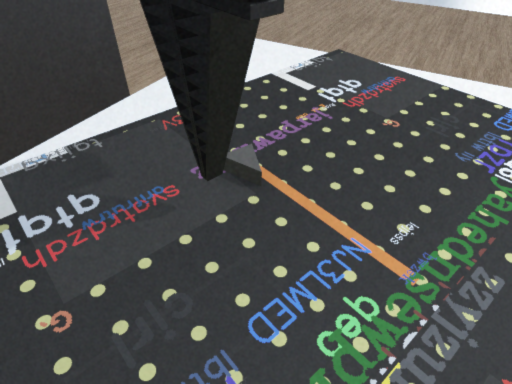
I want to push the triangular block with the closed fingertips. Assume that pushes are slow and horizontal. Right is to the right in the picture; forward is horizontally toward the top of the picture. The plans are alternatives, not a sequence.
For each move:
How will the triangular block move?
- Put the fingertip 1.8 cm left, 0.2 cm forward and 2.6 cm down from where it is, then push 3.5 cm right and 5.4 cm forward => It slides, and turns clockwise by about 50° (seen from above).
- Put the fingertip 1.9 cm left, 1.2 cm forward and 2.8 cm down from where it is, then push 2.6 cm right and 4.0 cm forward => It slides, and turns clockwise by about 35° (seen from above).
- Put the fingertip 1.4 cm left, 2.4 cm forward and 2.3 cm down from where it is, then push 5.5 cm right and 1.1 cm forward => It slides, and turns counterclockwise by about 35° (seen from above).
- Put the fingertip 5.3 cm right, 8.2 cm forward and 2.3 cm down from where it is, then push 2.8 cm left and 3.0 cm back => It slides, and turns counterclockwise by about 30° (seen from above).
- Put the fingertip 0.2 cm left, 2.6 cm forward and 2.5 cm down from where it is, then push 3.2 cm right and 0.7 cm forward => It slides, and turns counterclockwise by about 30° (seen from above).
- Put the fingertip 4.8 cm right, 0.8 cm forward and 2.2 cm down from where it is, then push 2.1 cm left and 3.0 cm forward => It slides along with almost no turn.
